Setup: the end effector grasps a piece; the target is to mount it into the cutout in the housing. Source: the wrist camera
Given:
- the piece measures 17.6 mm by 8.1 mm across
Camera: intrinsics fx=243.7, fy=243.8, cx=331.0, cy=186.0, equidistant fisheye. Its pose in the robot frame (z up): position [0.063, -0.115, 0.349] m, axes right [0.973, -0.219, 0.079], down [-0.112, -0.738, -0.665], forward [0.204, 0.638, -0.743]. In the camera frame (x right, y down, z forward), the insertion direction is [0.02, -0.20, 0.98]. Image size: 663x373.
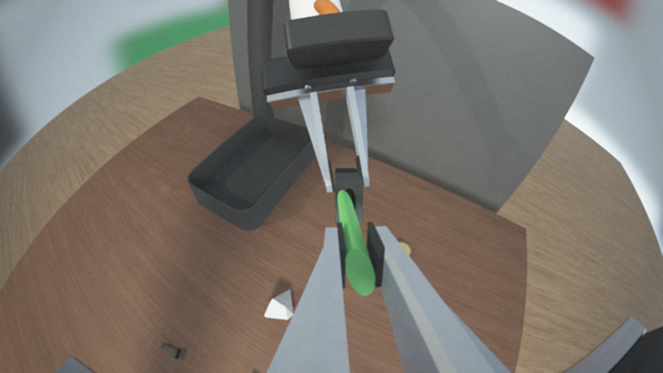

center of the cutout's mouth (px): (349, 202)
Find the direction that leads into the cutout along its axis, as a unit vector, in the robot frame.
[0.24, 0.77, -0.59]
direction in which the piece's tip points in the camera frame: [-0.01, -0.20, 0.98]
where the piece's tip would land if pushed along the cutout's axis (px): (345, 202)
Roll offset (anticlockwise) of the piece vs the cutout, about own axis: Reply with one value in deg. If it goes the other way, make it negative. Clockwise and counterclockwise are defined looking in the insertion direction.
17
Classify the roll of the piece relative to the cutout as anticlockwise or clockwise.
anticlockwise
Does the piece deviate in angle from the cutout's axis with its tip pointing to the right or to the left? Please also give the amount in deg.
left, 2°
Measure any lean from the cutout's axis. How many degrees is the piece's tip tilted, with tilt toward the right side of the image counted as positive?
-2°
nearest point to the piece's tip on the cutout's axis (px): (349, 204)
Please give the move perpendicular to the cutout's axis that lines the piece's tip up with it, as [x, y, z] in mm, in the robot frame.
[2.3, -0.6, 0.2]
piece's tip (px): (345, 204)
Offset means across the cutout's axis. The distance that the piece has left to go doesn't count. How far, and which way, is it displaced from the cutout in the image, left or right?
2.3 mm left
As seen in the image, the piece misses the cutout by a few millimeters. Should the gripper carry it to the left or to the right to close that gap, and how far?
To the right, 2.3 mm
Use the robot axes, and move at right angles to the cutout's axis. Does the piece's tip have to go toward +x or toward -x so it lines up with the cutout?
+x
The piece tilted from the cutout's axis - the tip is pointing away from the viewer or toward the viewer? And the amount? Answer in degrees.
0°
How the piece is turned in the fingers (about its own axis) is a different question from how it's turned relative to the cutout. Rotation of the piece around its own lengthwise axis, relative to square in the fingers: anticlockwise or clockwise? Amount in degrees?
anticlockwise, 17°
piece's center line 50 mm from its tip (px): (352, 238)
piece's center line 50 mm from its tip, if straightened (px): (349, 237)
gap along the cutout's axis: 3.0 mm
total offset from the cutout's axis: 2.4 mm
